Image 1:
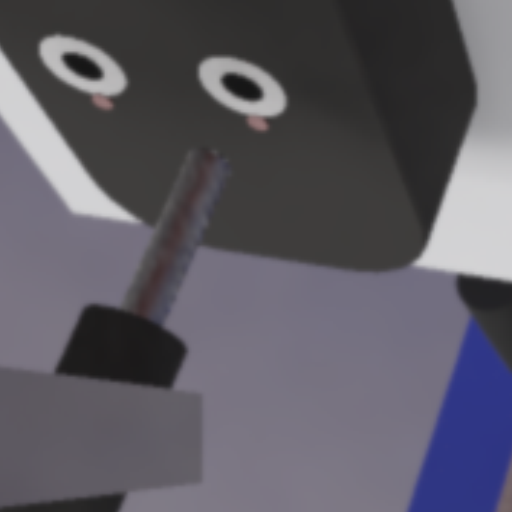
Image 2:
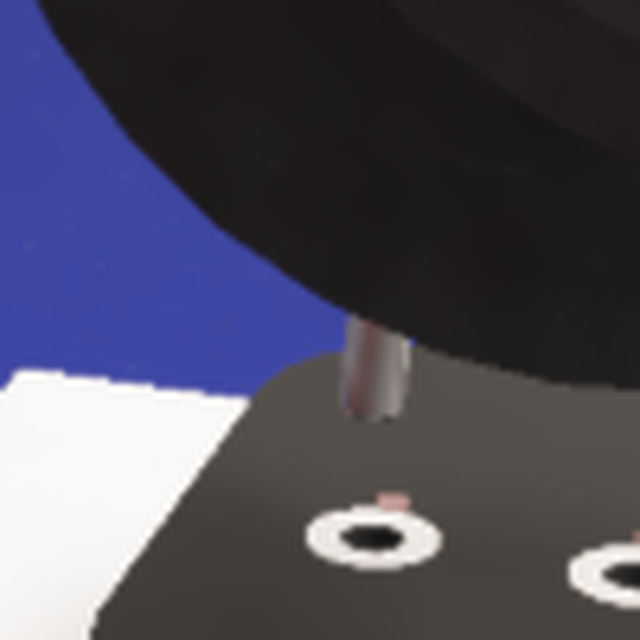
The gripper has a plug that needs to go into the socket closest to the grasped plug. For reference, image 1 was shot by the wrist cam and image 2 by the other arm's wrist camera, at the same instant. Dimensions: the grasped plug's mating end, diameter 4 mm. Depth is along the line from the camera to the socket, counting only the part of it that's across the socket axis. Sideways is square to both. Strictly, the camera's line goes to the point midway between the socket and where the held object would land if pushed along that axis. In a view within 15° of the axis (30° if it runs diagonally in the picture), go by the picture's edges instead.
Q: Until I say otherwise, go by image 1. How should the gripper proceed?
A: Tilt the plug's tail end 6° closer to the camera, pivoting on its tip. Move the plug 0.7 mm farther from the camera. Then guide it straight in.
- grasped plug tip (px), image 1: [212, 156]
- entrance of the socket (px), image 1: [242, 87]
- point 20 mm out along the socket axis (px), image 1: [165, 266]
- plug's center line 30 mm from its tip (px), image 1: [80, 455]
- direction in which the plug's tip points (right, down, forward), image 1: [0.29, -0.90, 0.31]
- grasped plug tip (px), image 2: [369, 414]
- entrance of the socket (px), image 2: [372, 538]
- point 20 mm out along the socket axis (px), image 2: [384, 229]
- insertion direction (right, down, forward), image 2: [-0.04, 0.82, 0.58]
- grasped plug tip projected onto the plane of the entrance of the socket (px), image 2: [364, 541]
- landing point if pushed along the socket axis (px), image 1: [244, 83]
